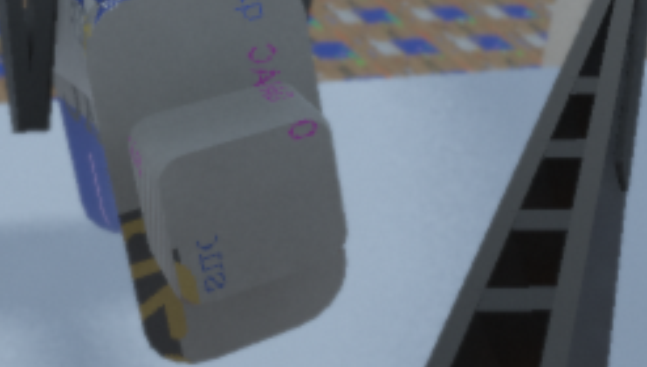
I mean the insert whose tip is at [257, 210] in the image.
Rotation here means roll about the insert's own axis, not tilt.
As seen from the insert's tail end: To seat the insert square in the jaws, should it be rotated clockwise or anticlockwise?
anticlockwise
